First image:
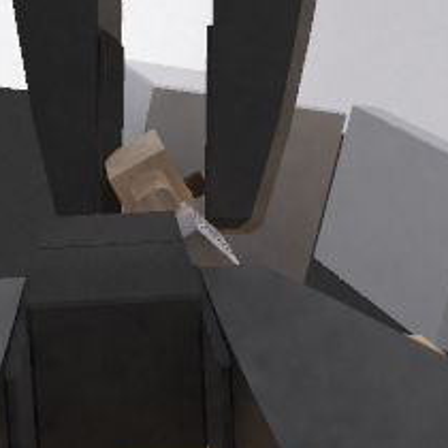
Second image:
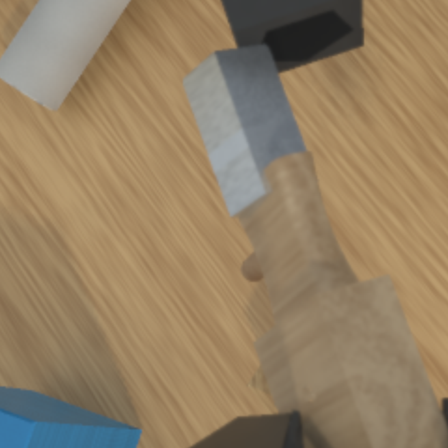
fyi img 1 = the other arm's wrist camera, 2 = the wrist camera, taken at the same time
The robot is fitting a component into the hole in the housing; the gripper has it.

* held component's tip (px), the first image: (192, 274)
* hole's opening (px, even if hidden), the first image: (112, 280)
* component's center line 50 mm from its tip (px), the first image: (164, 209)
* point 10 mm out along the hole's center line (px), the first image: (111, 262)
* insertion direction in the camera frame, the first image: [0.03, 0.15, -0.99]
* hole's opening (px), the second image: (302, 39)
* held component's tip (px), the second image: (228, 65)
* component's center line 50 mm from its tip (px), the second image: (353, 408)
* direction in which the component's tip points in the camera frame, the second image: [-0.35, -0.93, 0.14]
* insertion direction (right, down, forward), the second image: [-0.33, -0.93, 0.16]
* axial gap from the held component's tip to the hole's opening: 0.3 mm
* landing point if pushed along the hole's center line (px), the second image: (227, 63)
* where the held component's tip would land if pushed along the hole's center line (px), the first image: (192, 274)
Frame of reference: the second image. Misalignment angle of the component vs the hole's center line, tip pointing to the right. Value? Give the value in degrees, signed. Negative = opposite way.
-1
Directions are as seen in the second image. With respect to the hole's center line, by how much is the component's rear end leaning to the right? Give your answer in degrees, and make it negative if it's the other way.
1
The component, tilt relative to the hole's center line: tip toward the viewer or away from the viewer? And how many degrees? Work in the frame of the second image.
toward, 1 degree
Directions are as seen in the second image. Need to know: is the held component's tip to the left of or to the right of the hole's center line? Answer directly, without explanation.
left
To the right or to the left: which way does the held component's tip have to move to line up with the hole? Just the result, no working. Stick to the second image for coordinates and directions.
right
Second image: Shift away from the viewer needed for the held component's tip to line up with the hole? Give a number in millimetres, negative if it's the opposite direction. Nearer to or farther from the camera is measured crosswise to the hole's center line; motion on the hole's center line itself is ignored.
0.4
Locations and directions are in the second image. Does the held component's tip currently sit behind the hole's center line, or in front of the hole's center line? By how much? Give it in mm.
in front, 0.4 mm
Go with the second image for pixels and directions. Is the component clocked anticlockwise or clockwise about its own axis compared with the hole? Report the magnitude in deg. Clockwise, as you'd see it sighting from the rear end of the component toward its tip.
clockwise, 26 degrees
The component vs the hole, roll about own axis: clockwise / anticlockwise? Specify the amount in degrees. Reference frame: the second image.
clockwise, 26 degrees
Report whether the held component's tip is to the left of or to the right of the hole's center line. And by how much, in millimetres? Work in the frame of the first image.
right, 10.9 mm
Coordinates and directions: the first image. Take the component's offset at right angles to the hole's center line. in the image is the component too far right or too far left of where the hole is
too far right
